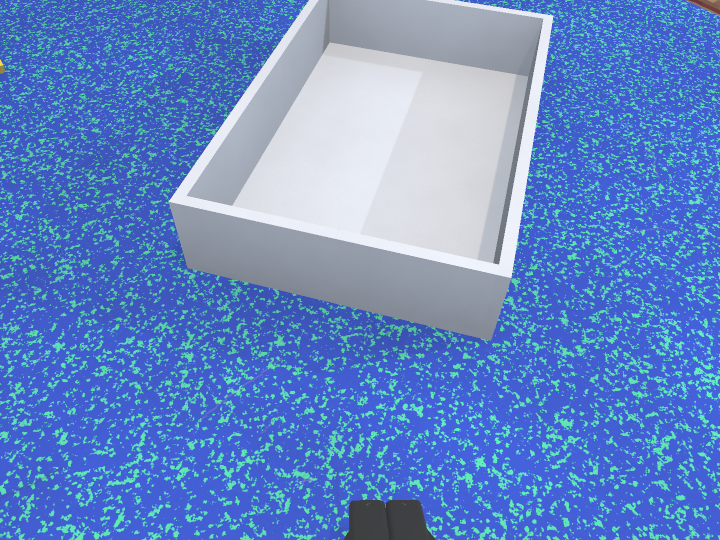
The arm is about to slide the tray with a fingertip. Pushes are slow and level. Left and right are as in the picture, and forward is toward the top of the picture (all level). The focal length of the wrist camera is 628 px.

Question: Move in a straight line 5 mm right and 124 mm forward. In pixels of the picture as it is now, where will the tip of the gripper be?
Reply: [389, 165]

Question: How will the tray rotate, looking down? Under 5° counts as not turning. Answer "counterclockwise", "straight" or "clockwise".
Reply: straight
